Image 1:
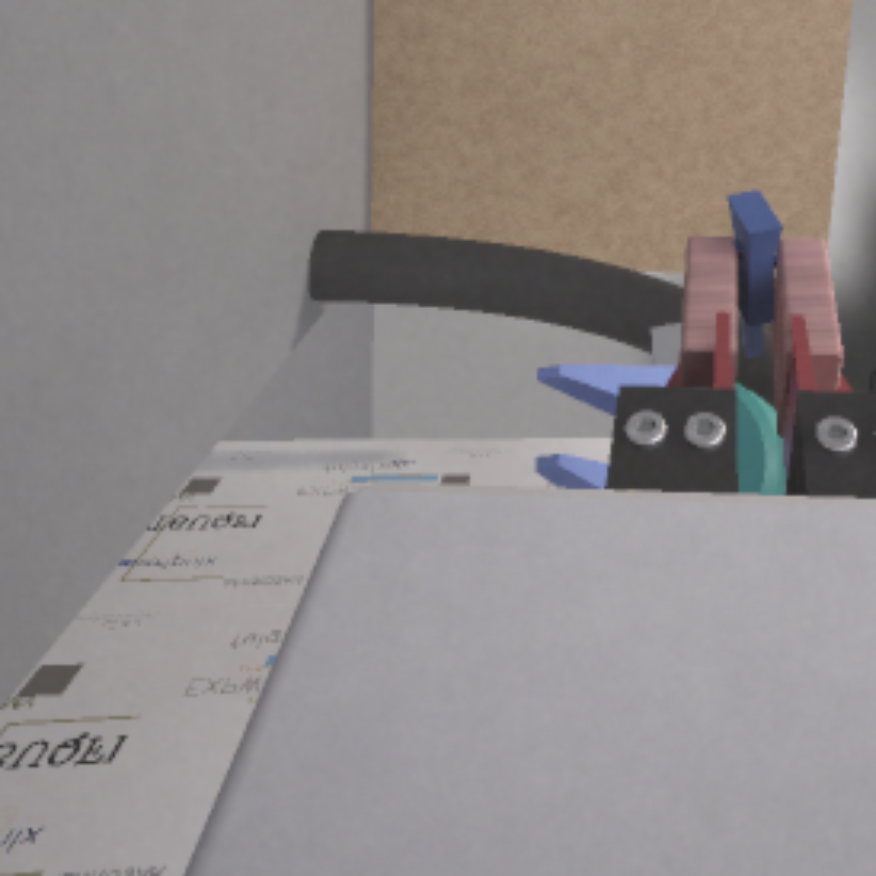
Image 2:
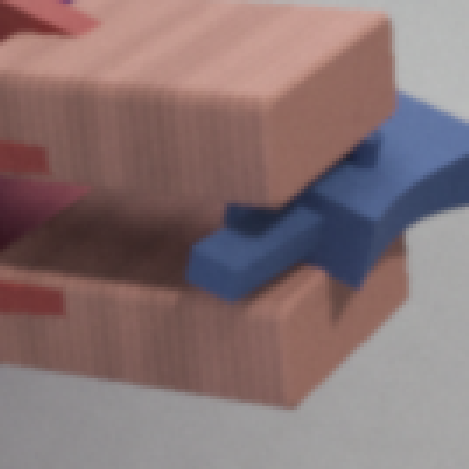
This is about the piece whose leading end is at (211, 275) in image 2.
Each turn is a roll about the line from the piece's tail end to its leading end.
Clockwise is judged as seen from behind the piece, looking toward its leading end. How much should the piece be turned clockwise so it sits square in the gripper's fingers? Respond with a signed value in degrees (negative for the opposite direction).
17.0
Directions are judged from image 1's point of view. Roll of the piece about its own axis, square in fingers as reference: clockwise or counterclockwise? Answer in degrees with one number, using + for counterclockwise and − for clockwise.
17.0
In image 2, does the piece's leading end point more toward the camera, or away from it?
toward
